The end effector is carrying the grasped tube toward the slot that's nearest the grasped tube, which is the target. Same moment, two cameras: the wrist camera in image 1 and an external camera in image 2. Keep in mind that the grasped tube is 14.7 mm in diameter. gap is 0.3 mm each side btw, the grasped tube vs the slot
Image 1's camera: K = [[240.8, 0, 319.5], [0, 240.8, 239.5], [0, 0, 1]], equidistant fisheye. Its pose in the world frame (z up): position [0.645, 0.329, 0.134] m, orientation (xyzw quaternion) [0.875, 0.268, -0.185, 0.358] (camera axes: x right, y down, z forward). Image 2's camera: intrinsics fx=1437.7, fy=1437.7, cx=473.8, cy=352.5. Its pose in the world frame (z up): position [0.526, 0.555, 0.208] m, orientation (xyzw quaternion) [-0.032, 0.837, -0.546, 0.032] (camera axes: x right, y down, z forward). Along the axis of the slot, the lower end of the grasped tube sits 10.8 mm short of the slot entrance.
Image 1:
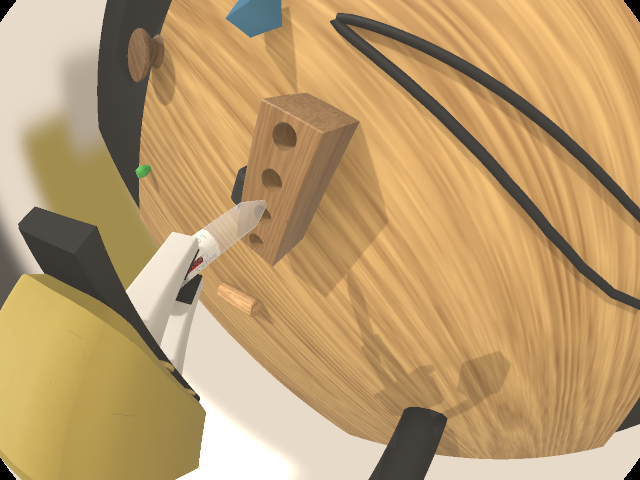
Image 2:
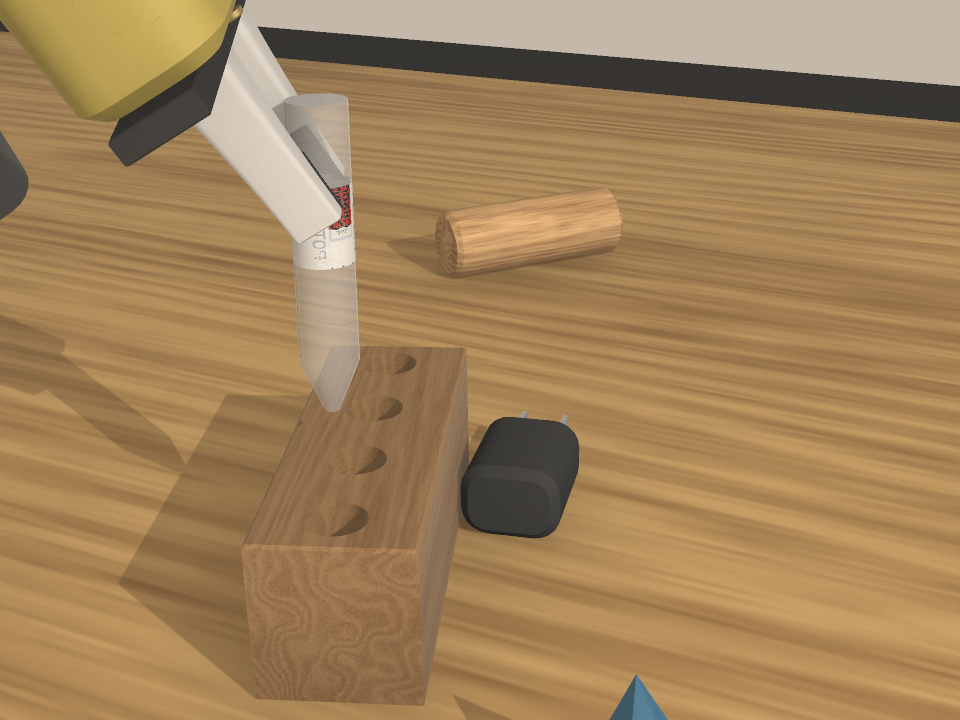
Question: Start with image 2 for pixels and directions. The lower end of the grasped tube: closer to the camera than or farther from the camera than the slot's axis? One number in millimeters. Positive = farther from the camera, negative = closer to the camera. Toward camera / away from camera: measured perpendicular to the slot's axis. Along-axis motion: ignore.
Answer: 7.0
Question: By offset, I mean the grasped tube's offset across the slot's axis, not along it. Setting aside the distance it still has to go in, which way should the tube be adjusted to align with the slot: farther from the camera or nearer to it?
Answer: Nearer
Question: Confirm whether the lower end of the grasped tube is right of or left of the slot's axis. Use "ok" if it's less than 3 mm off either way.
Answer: left
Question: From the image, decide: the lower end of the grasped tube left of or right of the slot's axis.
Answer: left
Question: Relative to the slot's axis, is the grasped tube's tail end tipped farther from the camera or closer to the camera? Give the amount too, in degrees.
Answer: 2.7 deg farther
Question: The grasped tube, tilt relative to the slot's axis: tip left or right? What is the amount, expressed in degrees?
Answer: 0.5 deg left
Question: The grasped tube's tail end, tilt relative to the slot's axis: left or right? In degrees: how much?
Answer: 0.5 deg right
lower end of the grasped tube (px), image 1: (264, 202)
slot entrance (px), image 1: (271, 181)
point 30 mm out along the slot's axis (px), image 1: (232, 204)
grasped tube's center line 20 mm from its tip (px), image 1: (238, 221)
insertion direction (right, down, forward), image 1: [0.52, -0.53, 0.68]
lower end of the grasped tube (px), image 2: (332, 409)
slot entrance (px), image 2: (356, 459)
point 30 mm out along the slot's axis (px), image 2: (349, 348)
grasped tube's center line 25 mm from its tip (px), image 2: (327, 314)
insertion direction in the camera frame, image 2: [0.02, 0.92, 0.40]
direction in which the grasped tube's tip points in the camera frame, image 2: [0.01, 0.93, 0.36]
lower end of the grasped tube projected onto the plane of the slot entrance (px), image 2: (335, 447)
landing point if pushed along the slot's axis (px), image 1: (277, 194)
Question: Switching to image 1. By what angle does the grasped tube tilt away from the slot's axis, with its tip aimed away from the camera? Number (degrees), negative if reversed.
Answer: -2.4
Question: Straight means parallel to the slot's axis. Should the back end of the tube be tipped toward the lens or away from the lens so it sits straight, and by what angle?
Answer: Toward the lens, 2.4°
